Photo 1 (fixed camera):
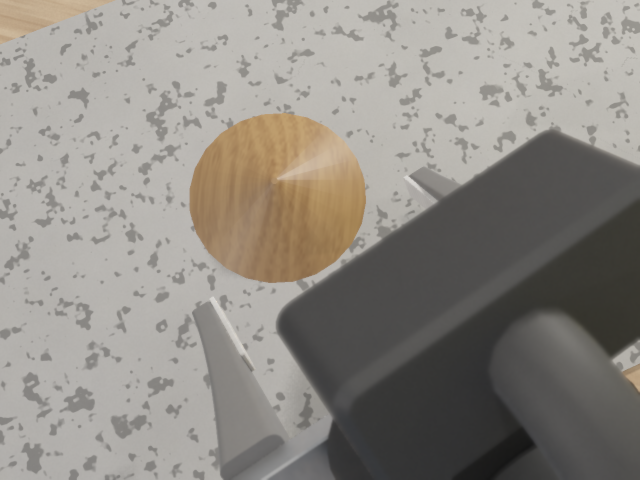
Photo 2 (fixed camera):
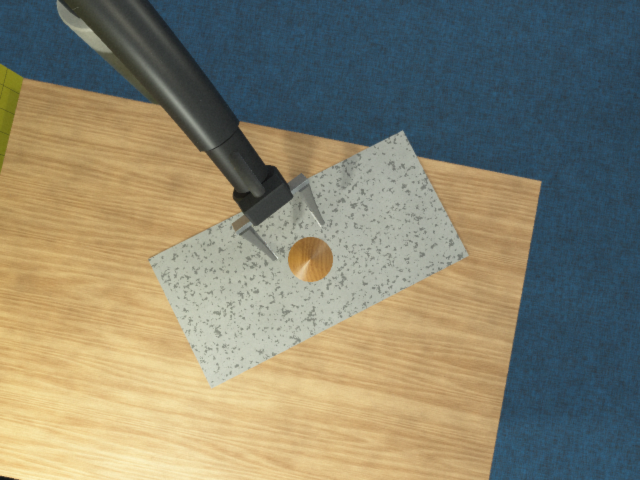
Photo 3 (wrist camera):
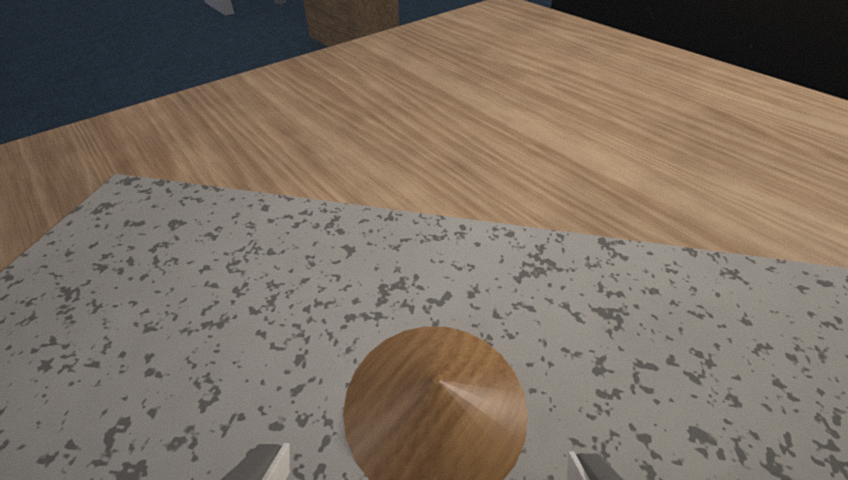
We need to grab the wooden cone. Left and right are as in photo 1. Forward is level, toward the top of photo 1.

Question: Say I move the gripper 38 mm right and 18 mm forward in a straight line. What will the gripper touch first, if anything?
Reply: Nothing
